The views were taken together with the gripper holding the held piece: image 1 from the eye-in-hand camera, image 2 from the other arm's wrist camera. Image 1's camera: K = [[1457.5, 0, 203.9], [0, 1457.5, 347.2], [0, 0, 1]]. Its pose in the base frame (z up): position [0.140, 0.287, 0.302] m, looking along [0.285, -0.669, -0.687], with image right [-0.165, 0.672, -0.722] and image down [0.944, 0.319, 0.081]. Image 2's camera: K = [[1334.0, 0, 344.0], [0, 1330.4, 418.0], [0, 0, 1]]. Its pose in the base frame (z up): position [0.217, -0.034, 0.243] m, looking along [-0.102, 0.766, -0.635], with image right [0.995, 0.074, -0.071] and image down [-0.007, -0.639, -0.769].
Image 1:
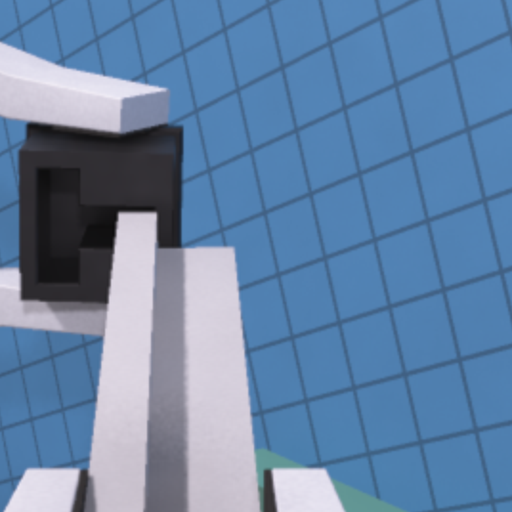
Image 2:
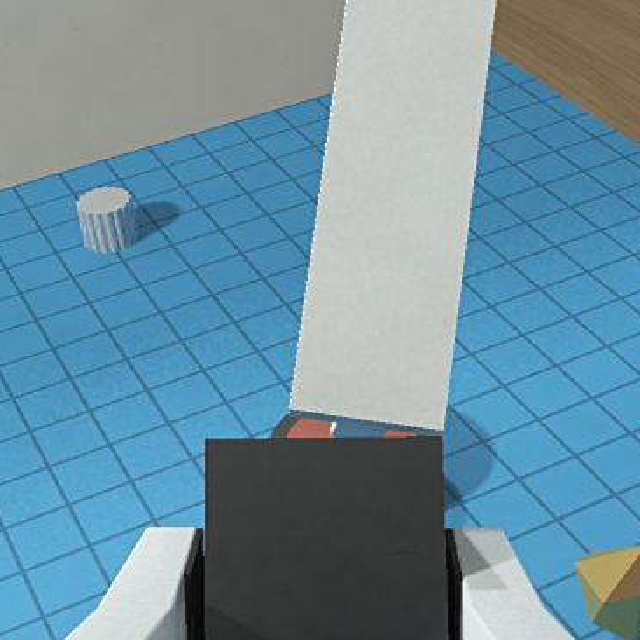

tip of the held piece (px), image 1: (177, 266)
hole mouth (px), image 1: (95, 228)
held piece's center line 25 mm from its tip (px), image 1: (177, 321)
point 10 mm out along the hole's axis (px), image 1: (91, 239)
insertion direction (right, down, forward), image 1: [0.00, -0.27, 0.96]
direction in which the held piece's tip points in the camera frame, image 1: [-0.02, -0.41, 0.91]
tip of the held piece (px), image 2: (360, 430)
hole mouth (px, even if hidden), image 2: (321, 450)
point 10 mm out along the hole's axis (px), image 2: (320, 371)
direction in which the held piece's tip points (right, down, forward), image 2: [-0.13, 0.98, -0.15]
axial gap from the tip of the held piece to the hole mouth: 4.3 mm
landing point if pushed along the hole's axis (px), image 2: (360, 461)
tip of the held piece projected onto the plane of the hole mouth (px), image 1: (177, 261)
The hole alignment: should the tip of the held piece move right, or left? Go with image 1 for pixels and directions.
left
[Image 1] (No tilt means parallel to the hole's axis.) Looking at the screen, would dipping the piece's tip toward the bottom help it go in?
Yes
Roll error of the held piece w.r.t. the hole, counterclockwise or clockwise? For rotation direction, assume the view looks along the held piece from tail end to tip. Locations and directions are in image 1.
counterclockwise
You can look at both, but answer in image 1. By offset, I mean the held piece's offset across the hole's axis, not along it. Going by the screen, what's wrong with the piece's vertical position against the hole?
It's low
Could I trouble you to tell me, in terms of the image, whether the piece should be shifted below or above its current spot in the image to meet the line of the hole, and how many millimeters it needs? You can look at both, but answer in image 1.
Above, 6.1 mm
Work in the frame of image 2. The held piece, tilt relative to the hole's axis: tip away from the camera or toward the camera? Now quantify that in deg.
1.2° toward
